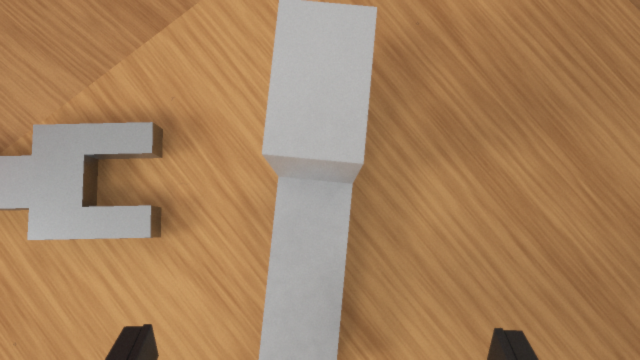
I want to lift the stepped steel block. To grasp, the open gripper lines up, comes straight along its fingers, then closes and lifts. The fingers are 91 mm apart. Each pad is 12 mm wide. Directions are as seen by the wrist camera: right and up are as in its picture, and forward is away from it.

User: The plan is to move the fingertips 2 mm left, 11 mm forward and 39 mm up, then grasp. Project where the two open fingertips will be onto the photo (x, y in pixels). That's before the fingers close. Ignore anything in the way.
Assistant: [160, 195] and [467, 198]

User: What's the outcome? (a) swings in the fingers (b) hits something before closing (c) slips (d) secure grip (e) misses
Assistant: e
